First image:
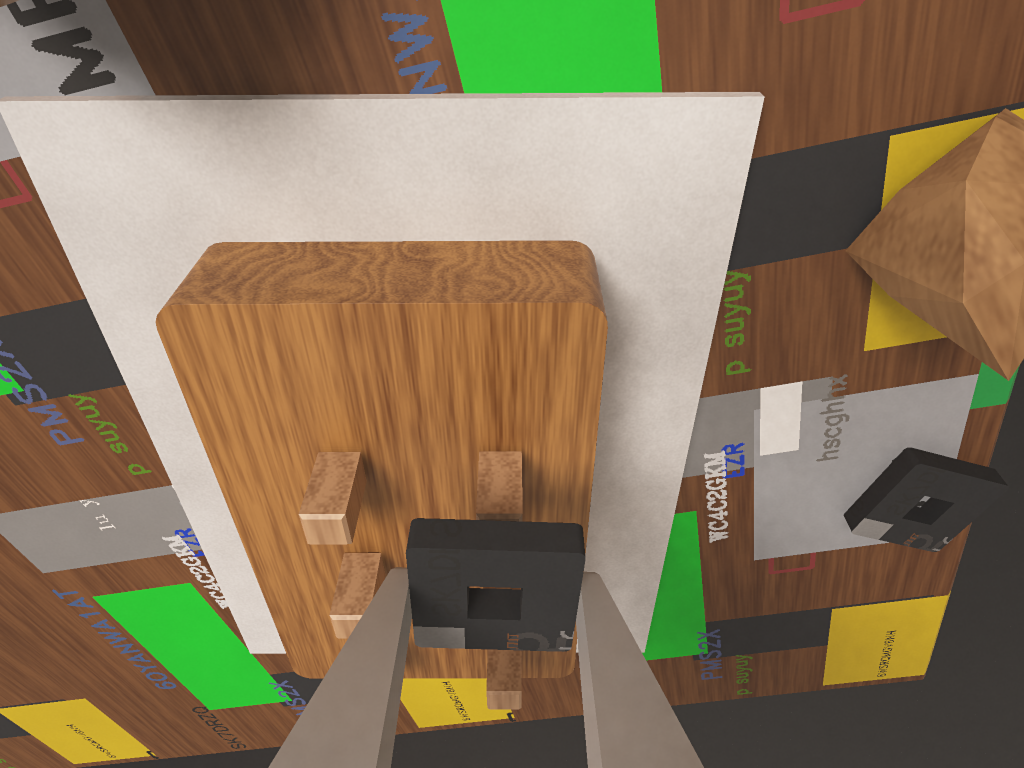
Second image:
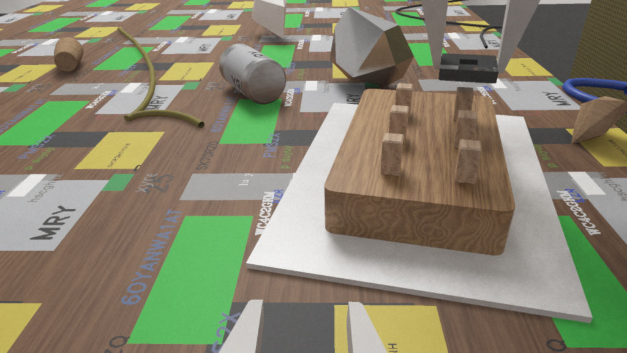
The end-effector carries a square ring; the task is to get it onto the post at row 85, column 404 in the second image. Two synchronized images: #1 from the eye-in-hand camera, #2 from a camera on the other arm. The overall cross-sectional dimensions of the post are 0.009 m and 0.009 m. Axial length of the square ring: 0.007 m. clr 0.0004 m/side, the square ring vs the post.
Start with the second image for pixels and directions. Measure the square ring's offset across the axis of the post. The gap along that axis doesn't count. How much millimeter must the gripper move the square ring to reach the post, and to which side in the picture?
34 mm to the left
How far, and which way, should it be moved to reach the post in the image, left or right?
34 mm left
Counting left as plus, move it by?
34 mm
